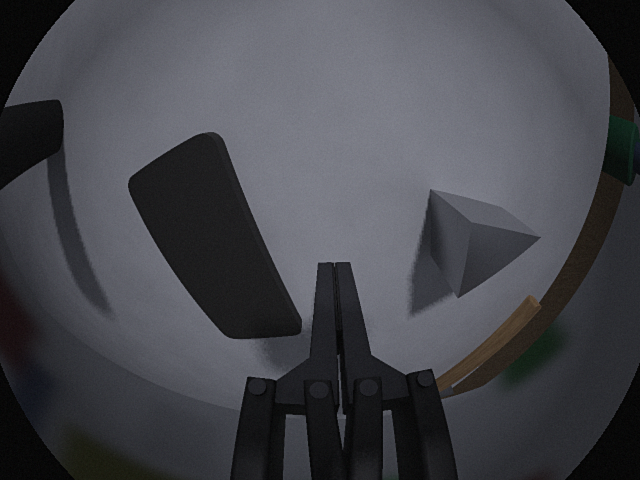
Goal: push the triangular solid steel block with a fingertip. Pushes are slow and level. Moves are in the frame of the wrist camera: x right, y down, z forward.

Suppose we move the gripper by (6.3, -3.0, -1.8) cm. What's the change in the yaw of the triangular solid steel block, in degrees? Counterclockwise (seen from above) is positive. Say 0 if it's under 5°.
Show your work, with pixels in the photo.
The push goes from (333, 277) to (479, 209).
In the photo, it goes mostly right.
The center of mass is at (475, 234). Projected to the push's height, it's at (481, 240).
The push's line passes above the center of mass.
Pushing right, above the center of mass, turns it clockwise.
Answer: -34
